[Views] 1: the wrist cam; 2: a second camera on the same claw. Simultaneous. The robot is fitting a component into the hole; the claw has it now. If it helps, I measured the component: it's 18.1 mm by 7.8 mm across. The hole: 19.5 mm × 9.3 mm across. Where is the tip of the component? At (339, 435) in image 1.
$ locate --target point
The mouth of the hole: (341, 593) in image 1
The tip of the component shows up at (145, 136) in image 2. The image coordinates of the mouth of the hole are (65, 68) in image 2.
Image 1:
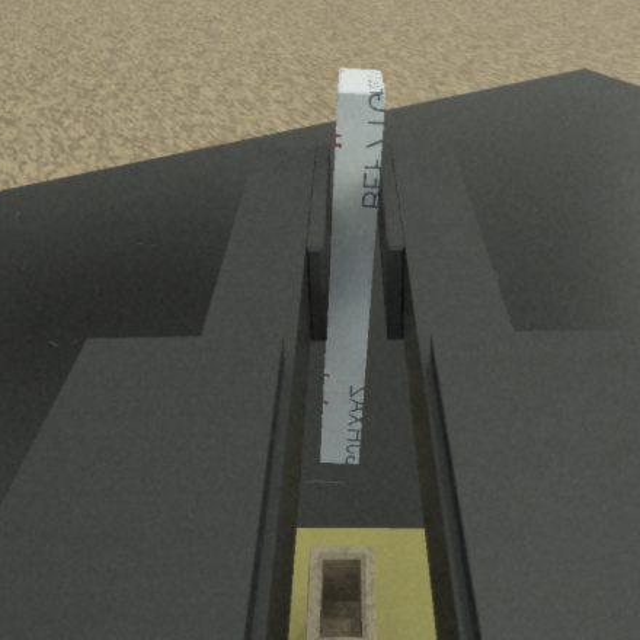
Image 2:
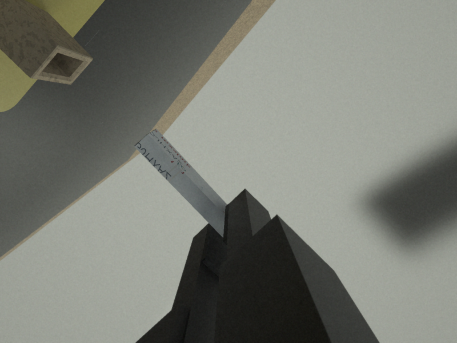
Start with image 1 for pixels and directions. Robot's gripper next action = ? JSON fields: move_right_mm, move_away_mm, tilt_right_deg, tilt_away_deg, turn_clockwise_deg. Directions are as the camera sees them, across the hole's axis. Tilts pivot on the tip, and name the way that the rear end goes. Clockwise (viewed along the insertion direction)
{"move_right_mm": 0.3, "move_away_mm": -10.2, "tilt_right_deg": -3, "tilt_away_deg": -5, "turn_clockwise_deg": 0}
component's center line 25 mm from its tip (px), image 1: (345, 336)
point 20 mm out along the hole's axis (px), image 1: (341, 532)
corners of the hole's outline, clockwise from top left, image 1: (322, 556), (360, 556), (362, 634), (319, 634)
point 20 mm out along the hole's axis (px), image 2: (104, 106)
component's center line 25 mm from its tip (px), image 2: (184, 177)
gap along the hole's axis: 38.0 mm
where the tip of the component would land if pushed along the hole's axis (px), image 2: (79, 70)
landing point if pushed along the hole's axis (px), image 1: (339, 554)
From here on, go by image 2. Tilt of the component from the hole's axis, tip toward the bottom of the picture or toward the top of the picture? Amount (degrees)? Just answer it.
up, 1 degree
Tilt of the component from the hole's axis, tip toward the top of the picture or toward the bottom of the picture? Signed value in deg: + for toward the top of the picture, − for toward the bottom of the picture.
1
